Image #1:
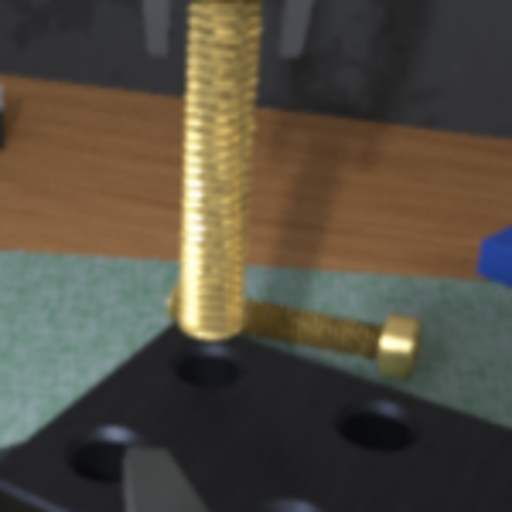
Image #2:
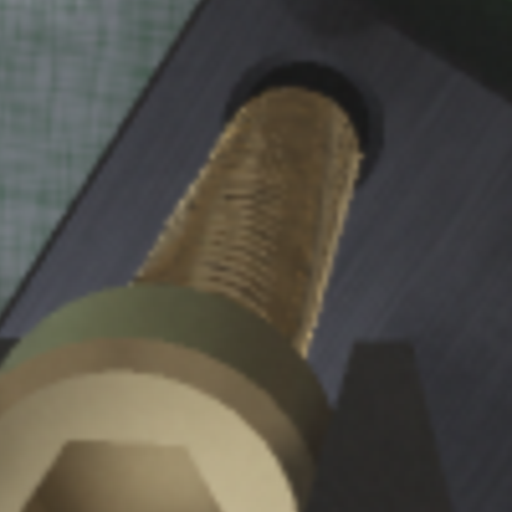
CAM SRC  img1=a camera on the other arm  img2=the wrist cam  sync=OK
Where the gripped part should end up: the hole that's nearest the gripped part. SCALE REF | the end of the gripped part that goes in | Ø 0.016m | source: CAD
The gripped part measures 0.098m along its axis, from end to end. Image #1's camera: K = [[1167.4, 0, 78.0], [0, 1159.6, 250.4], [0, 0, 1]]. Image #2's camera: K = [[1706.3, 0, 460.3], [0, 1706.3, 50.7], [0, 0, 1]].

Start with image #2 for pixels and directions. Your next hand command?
It's lined up and straight, so slide it straight in.
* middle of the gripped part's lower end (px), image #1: [210, 324]
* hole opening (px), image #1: [208, 364]
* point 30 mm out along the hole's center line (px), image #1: [213, 260]
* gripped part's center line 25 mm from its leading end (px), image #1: [214, 234]
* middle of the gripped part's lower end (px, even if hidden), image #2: [292, 150]
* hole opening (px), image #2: [303, 128]
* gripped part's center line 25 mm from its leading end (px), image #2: [267, 209]
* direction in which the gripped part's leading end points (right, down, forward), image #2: [0.01, -0.19, 0.98]
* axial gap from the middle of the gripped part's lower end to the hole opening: 12.0 mm
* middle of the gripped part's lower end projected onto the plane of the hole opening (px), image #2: [302, 127]
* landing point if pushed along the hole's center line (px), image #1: [208, 364]
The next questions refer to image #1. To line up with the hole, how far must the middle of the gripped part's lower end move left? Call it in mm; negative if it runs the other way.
-0.1
